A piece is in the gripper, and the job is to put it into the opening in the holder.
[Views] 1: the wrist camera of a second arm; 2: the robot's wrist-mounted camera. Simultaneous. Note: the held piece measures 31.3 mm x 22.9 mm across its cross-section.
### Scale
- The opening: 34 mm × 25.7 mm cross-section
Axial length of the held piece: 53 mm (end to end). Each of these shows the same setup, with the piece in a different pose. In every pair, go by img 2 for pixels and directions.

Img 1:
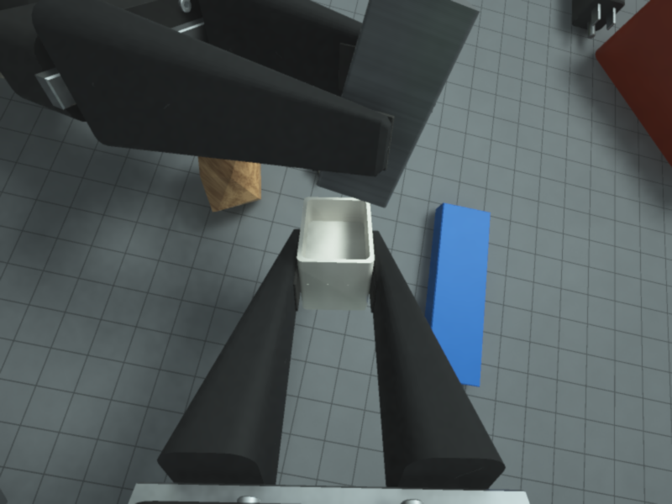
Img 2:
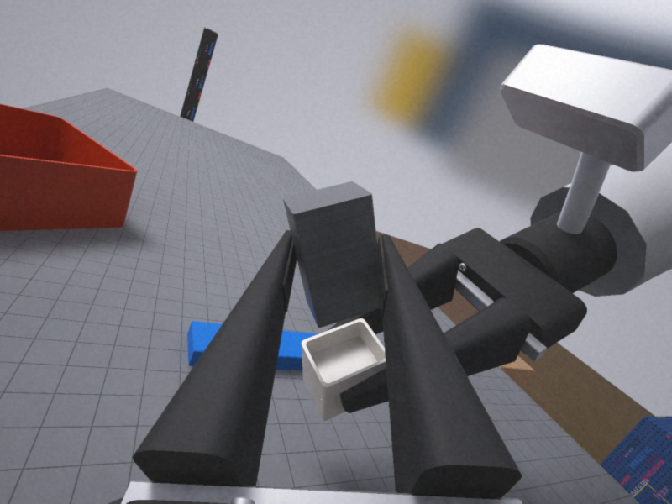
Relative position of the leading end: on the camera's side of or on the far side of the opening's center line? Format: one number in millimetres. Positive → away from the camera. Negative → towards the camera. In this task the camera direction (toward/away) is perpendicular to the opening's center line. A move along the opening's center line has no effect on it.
+6.0

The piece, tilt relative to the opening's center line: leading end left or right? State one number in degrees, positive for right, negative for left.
+11

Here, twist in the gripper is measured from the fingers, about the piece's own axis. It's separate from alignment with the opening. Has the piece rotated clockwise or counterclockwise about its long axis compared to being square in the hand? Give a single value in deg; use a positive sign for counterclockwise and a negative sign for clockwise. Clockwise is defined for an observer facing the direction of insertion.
+19
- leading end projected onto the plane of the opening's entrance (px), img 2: x=341, y=339

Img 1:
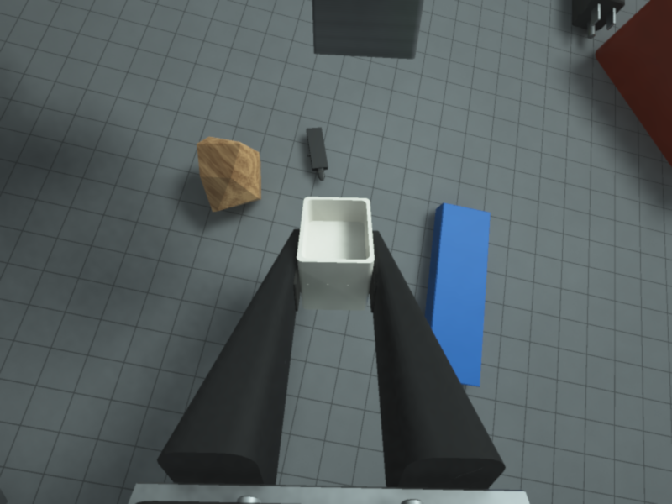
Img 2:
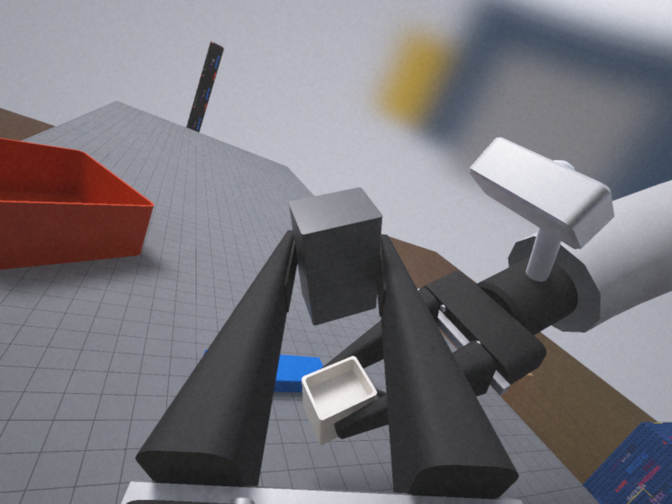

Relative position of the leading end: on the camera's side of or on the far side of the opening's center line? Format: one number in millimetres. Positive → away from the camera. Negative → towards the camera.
+6.5

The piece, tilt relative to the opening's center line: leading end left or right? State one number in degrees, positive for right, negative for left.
+4

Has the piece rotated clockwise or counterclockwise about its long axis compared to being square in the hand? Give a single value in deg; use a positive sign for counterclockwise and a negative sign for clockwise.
+20
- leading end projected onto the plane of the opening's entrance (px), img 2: x=333, y=375

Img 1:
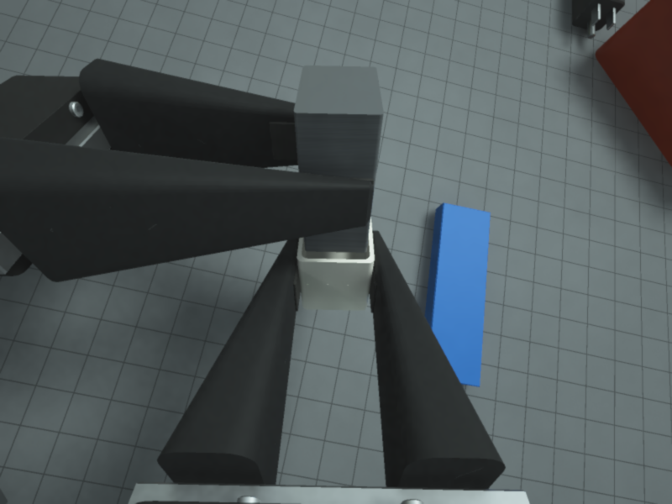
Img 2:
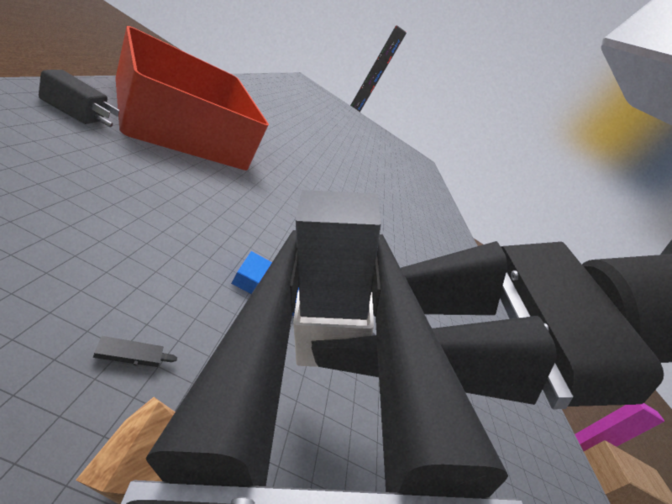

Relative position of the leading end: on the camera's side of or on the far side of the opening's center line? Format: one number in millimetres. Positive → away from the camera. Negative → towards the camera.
0.0

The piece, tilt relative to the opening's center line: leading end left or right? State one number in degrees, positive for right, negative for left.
0

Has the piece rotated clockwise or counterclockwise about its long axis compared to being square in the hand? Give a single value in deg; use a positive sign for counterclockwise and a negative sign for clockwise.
0
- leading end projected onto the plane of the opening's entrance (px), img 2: x=334, y=303

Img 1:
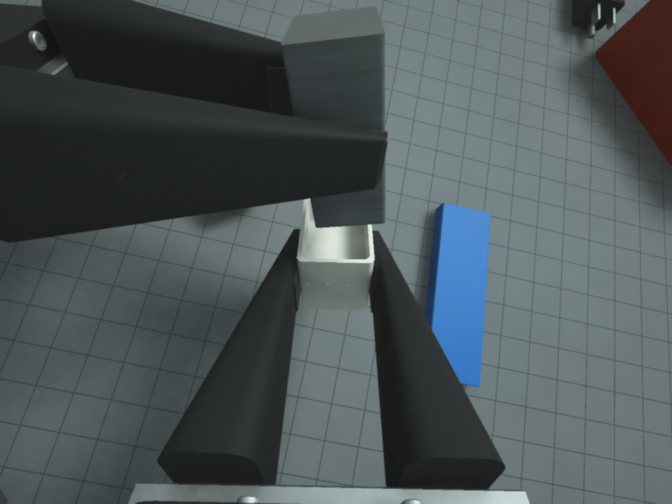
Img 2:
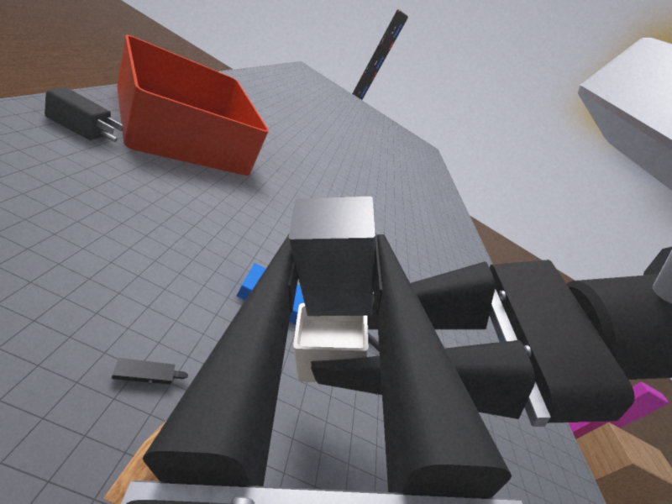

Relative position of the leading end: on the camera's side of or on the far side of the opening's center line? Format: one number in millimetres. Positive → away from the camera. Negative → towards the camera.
+4.4

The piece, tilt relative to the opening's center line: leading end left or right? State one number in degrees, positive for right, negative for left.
+4

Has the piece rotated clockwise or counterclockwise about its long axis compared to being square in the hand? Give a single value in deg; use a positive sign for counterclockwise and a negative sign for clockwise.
0
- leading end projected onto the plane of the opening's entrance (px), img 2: x=339, y=318
